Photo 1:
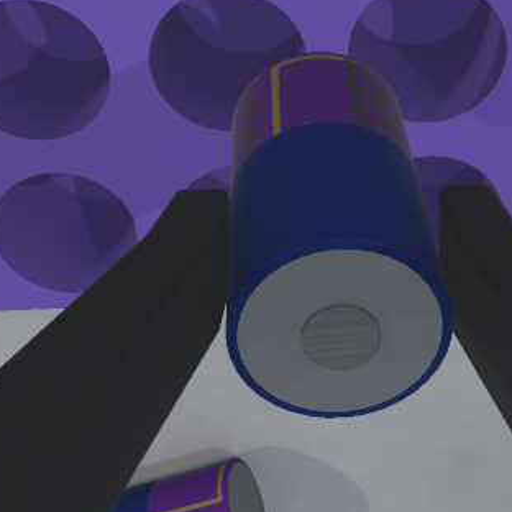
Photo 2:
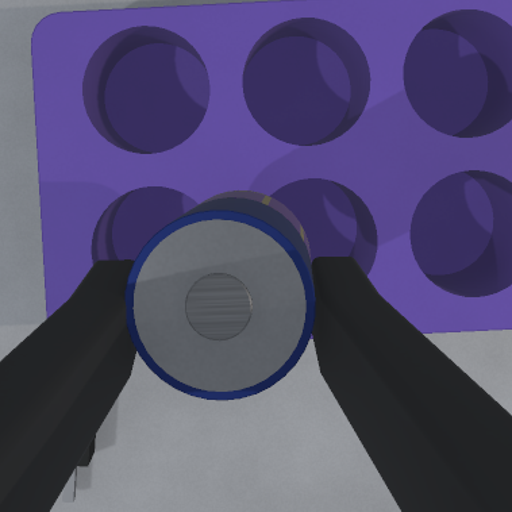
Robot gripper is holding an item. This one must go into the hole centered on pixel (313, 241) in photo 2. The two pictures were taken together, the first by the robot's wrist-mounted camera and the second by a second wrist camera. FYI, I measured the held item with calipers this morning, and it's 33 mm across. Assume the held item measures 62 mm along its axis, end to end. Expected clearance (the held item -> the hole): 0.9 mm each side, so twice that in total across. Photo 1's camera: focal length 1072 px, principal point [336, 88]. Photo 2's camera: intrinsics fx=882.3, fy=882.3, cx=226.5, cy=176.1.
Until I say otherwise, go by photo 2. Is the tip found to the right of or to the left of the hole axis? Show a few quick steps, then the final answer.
Tip at [241, 258], hole at [313, 241]
Gap along the axis ≈ 30.2 mm
Pushed straight in, it lands at [240, 244]
Its miss has a component of 73.3 px to the left
Scale that way ≈ 3.65 px/mm
Offset = 73.3 / 3.65 = 20.1 mm
Final answer: Left

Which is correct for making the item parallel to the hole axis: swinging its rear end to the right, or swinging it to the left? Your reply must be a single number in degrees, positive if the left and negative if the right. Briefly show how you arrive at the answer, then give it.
Tip at [241, 258]
50 mm back along its center line: [224, 294]
If it were straight, that would be at [243, 293]
The difference has a component of 19.5 px to the left
At about 5.45 px/mm, that's 19.5 / 5.45 = 3.6 mm
Its rear end leans asin(3.6 / 50) = 4° that way, so its tip points to the right
Final answer: -4

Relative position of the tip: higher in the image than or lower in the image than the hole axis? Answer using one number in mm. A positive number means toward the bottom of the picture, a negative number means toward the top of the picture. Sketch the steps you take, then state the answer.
Tip at [241, 258], hole at [313, 241]
Gap along the axis ≈ 30.2 mm
Pushed straight in, it lands at [240, 244]
Its miss has a component of 2.7 px toward the bottom of the picture
Scale that way ≈ 3.64 px/mm
Offset = 2.7 / 3.64 = 0.7 mm
Final answer: 0.7

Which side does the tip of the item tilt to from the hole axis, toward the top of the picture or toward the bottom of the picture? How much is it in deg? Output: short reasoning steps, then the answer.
Tip at [241, 258]
50 mm back along its center line: [224, 294]
If it were straight, that would be at [243, 293]
The difference has a component of 1.3 px toward the bottom of the picture
At about 5.42 px/mm, that's 1.3 / 5.42 = 0.2 mm
Its rear end leans asin(0.2 / 50) = 0° that way
Final answer: 0 degrees

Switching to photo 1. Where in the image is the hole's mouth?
[228, 62]

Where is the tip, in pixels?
[317, 127]

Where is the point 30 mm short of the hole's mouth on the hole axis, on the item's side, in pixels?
[214, 130]

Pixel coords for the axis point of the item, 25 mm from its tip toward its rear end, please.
[325, 197]

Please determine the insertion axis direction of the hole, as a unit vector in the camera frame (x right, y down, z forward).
[0.00, -0.46, 0.89]

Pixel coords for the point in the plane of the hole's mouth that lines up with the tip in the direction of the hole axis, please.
[319, 59]

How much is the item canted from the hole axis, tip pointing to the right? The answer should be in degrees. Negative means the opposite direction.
-4
